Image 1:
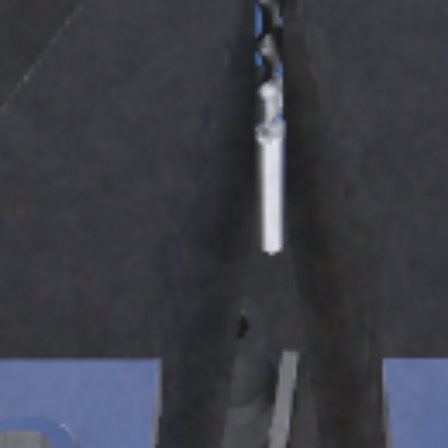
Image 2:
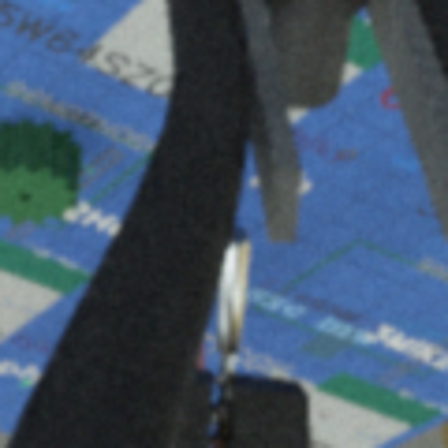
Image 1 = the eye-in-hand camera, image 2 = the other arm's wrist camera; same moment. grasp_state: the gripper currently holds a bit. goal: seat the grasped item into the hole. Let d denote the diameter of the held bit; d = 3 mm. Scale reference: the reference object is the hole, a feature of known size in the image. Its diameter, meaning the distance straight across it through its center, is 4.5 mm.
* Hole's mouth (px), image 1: [230, 324]
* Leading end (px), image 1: [270, 242]
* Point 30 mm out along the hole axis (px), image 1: [224, 189]
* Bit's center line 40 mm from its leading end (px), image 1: [269, 29]
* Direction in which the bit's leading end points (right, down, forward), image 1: [0.00, 0.64, 0.77]
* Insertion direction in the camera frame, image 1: [0.00, 0.67, 0.74]
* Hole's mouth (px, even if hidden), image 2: [300, 73]
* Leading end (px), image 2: [237, 234]
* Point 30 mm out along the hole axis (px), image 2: [279, 233]
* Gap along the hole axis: 0.025 m
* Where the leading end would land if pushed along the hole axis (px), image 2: [249, 98]
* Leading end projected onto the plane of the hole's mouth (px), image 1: [271, 351]
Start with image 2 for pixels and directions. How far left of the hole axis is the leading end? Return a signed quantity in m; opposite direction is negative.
0.005
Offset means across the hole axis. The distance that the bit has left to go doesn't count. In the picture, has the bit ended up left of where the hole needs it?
Yes
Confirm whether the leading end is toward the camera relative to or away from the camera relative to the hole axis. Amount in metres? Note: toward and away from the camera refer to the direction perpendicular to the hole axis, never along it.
Toward, 0.004 m
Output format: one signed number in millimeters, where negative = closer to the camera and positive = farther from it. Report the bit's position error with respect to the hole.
-4
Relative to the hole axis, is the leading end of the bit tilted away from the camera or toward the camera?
Away
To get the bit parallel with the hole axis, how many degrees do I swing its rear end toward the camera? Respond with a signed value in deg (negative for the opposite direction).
-3
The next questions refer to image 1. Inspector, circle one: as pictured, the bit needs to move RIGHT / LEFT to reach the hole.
Left
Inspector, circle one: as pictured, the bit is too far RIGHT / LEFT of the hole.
Right
